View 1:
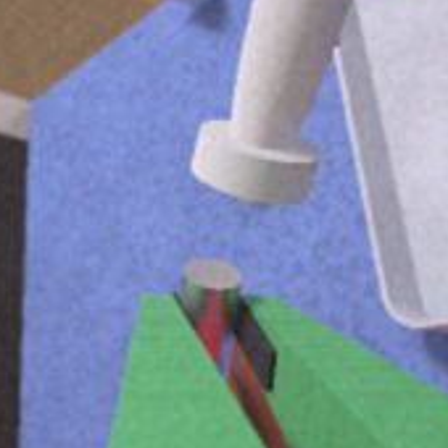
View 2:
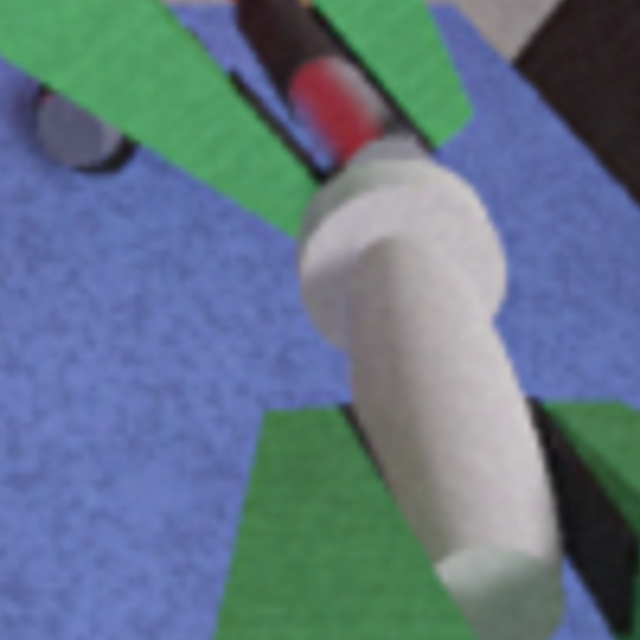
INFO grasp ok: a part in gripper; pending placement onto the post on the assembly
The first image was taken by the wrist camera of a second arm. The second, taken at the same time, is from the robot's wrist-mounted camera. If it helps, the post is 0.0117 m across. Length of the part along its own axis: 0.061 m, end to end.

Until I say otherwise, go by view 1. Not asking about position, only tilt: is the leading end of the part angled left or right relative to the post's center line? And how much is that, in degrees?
left, 7°
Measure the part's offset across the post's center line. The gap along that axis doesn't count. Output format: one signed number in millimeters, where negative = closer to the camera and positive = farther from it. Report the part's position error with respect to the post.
-1.6
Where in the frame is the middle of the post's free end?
[212, 273]
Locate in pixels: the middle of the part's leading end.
[248, 180]
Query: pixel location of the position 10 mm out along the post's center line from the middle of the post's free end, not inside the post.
[218, 229]
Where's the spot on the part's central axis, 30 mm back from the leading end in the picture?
[296, 17]
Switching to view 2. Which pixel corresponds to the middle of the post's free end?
[389, 183]
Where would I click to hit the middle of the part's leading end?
[393, 246]
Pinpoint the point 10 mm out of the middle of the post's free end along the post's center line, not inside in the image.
[408, 209]
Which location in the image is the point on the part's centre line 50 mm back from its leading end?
[466, 515]
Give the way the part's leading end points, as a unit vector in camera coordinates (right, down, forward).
[0.08, -0.36, 0.93]
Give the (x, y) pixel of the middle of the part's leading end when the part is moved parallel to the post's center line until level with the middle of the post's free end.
[353, 184]
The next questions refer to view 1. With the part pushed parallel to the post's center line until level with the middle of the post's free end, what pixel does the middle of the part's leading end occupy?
[233, 280]
